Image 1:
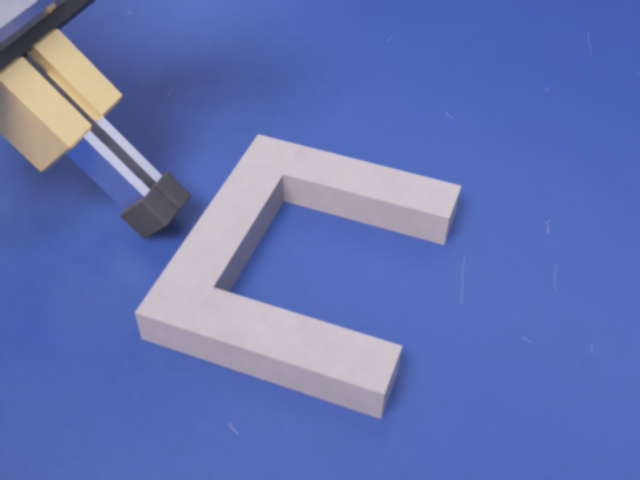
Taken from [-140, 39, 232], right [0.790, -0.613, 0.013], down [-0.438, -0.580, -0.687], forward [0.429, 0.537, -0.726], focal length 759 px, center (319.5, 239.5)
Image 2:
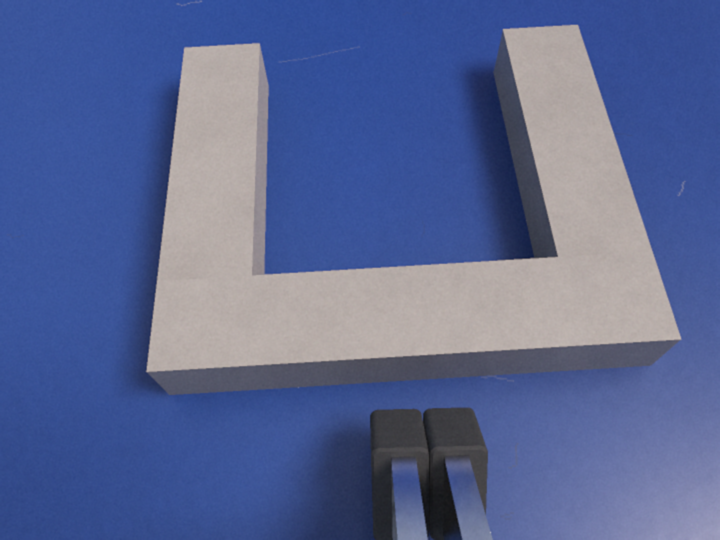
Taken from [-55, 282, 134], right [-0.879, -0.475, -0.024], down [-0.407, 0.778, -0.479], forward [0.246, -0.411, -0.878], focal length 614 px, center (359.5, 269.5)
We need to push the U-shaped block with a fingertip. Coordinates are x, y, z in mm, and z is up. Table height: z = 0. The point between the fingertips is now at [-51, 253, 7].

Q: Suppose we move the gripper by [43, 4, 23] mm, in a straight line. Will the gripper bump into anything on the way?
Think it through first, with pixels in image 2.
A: Path of the gripper's tip: [422, 451] to [210, 329]
Height above the table: 7 mm to 31 mm
Nothing is in the way.
Answer: No
